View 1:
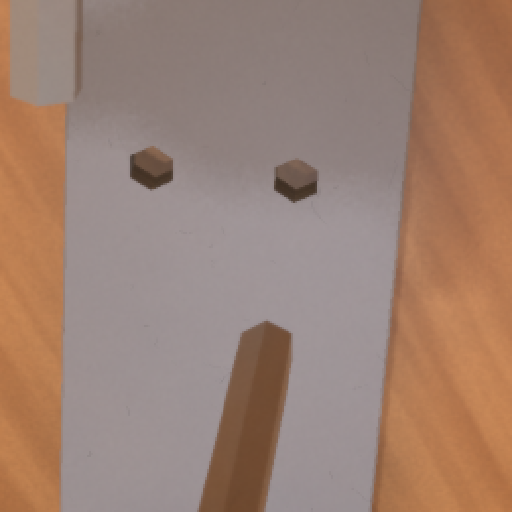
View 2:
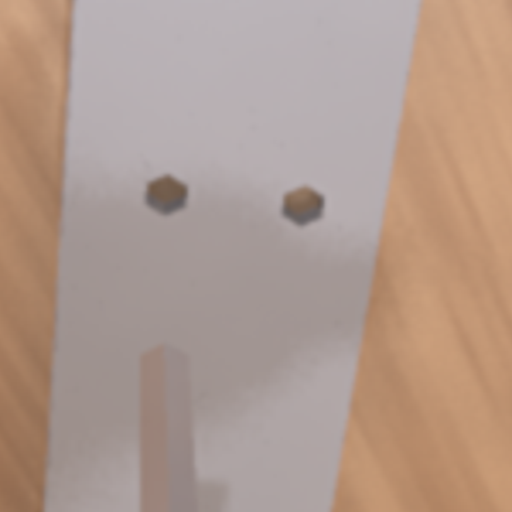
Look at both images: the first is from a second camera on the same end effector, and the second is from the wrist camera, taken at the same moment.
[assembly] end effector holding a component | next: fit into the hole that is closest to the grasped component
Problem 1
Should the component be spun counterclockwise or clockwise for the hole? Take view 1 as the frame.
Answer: Clockwise

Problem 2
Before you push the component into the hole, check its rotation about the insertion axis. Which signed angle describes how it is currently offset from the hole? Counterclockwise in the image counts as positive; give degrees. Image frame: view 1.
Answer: +5°

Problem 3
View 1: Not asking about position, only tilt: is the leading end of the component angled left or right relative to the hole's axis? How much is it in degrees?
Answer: 1 deg right

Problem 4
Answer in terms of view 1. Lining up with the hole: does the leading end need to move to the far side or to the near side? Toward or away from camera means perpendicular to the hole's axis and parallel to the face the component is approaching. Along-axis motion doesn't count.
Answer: Far side
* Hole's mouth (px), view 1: (295, 180)
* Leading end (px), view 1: (267, 343)
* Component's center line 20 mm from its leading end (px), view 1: (245, 445)
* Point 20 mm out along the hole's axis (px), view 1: (284, 249)
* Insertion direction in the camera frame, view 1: [0.01, -0.37, 0.93]
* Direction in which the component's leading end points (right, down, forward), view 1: [0.03, -0.36, 0.93]
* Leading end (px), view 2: (164, 364)
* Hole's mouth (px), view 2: (166, 195)
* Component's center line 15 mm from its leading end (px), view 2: (166, 441)
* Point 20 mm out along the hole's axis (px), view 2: (165, 261)
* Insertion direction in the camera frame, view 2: [-0.01, -0.46, 0.89]
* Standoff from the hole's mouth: 43.9 mm
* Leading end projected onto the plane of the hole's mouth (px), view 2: (166, 200)
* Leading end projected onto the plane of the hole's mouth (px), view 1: (296, 174)
